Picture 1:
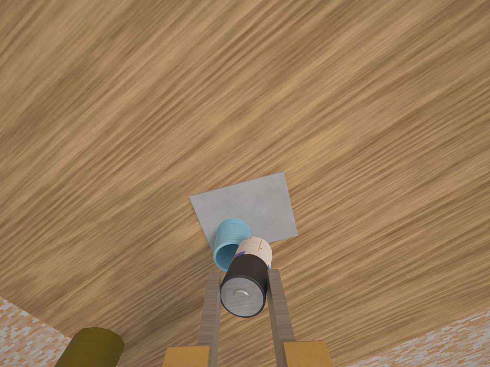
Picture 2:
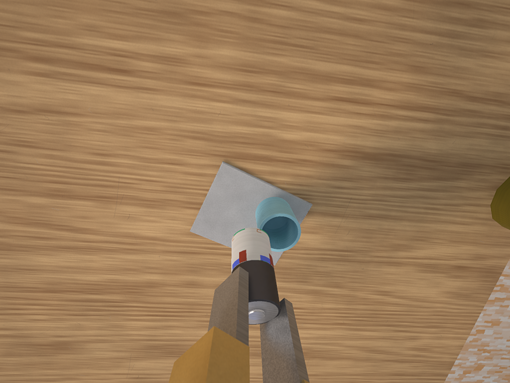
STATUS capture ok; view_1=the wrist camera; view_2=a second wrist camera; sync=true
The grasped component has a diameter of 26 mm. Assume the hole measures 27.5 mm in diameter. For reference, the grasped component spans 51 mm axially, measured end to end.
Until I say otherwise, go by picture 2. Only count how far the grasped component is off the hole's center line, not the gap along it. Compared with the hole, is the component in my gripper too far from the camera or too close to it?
It's too close to the camera.

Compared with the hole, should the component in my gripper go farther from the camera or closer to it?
It should go farther from the camera.

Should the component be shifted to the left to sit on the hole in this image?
No

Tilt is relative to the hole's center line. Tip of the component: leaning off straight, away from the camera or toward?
Toward
